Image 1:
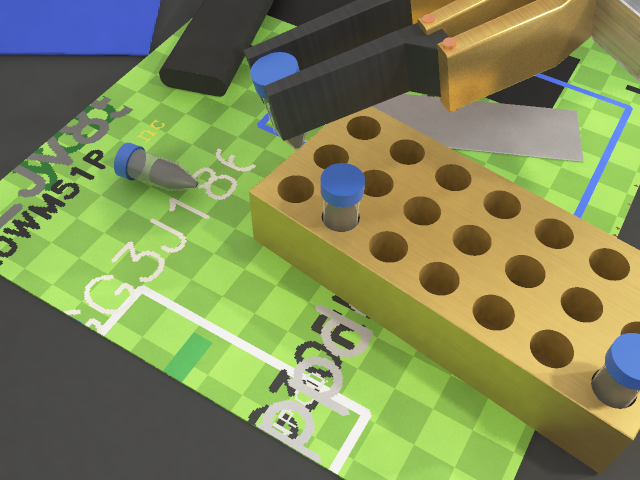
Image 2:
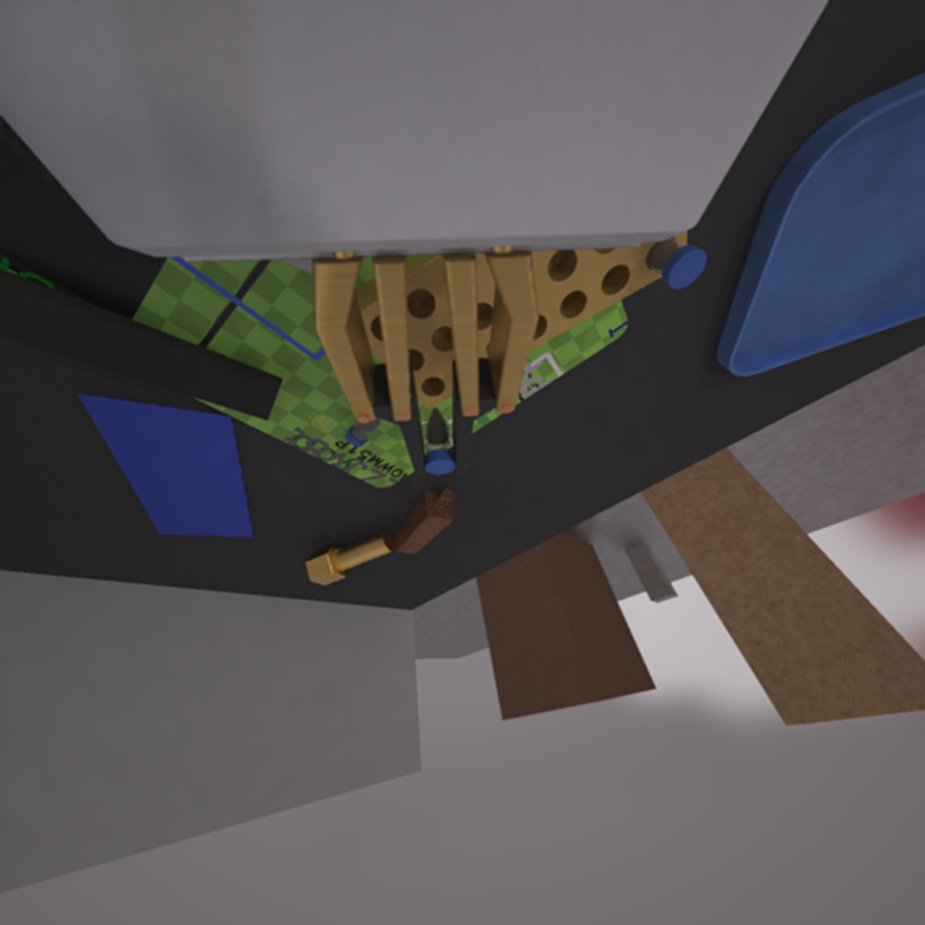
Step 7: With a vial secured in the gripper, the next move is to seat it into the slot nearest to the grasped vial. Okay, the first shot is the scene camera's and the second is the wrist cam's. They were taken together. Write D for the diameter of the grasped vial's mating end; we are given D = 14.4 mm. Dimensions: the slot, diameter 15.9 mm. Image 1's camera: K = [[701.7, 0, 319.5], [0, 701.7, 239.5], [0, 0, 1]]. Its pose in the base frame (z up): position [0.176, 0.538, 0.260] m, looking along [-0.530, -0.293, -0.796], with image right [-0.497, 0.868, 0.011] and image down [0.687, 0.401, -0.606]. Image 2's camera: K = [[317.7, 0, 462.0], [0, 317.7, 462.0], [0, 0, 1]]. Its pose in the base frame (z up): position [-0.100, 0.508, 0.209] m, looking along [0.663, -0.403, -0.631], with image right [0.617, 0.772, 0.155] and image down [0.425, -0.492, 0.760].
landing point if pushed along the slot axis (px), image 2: [431, 385]
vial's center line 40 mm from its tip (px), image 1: [274, 71]
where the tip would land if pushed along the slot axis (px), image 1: [299, 186]

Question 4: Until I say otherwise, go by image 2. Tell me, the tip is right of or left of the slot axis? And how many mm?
left, 1 mm
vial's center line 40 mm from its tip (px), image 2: [440, 465]
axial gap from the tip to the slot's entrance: 24 mm
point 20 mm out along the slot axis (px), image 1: [295, 156]

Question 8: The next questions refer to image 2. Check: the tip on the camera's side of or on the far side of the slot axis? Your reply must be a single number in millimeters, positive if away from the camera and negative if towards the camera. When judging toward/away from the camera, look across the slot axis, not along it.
-2
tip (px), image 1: [298, 147]
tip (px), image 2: [435, 408]

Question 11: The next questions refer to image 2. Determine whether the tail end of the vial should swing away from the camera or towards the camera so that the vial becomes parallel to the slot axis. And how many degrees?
towards, 11 deg

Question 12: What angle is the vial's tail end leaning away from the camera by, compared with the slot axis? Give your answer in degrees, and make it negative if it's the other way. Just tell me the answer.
11

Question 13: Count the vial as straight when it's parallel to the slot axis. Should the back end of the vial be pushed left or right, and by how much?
Right, 3°

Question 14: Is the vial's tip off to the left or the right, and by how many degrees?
The right, 3°
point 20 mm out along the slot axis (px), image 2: [436, 406]
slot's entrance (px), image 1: [295, 188]
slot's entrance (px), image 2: [433, 387]
